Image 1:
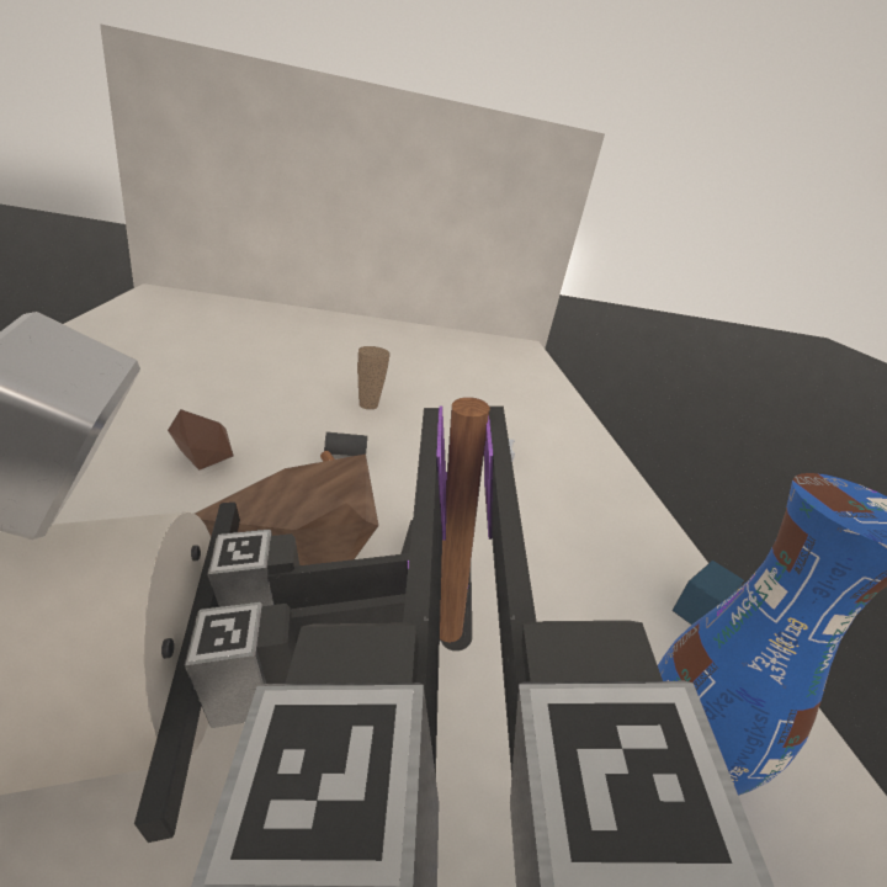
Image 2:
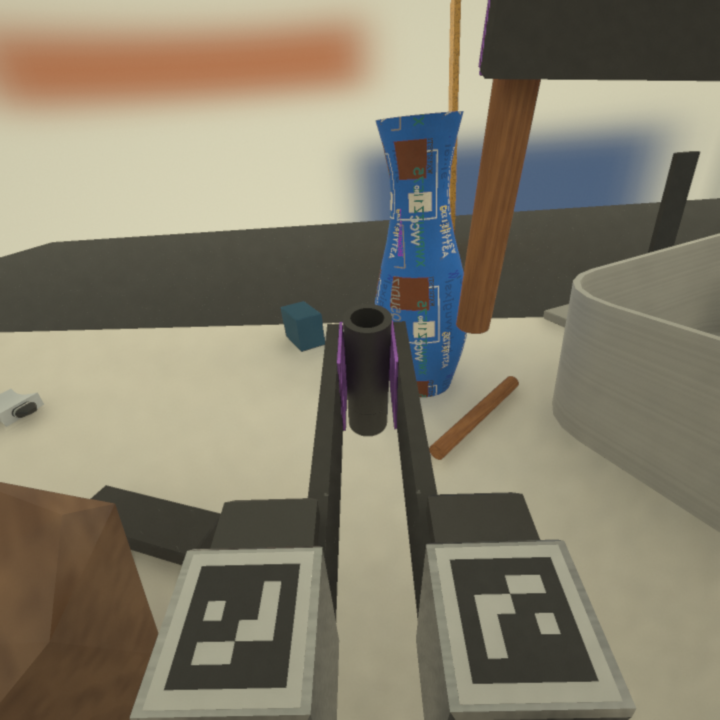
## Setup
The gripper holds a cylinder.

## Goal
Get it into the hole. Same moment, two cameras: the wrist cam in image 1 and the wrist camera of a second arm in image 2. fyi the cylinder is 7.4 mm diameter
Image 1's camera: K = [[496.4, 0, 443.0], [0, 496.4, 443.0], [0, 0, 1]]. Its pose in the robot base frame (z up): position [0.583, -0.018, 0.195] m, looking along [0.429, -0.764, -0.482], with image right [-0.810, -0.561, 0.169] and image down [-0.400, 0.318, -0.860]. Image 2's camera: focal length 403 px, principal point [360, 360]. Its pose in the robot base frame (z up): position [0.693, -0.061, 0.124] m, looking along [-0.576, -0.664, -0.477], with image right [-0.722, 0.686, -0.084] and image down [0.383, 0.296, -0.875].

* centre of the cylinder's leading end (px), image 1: [449, 630]
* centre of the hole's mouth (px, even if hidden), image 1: [452, 564]
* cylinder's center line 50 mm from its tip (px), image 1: [462, 490]
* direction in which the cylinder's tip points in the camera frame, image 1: [-0.05, 0.82, 0.57]
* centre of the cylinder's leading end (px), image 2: [472, 325]
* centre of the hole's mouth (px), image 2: [367, 317]
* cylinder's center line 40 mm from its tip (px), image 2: [509, 120]
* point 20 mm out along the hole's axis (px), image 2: [366, 238]
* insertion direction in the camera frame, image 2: [0.02, 0.74, 0.67]
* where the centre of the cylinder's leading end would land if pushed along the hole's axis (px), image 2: [471, 331]
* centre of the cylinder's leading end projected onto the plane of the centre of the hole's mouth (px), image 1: [449, 633]

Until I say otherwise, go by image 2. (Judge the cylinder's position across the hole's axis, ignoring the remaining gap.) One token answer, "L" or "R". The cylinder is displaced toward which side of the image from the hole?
R

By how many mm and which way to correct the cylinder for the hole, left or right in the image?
24.4 mm left

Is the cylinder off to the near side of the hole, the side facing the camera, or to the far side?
near

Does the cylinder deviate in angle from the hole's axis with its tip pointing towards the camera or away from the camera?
towards

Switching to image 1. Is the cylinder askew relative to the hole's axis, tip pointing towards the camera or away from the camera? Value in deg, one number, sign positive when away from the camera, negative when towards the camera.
-1

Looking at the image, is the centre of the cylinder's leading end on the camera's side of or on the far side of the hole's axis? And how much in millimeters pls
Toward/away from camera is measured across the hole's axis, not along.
camera's side, 24.3 mm

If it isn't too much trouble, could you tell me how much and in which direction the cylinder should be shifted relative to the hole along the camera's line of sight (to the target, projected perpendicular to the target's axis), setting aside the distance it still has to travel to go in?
24.3 mm away from the camera
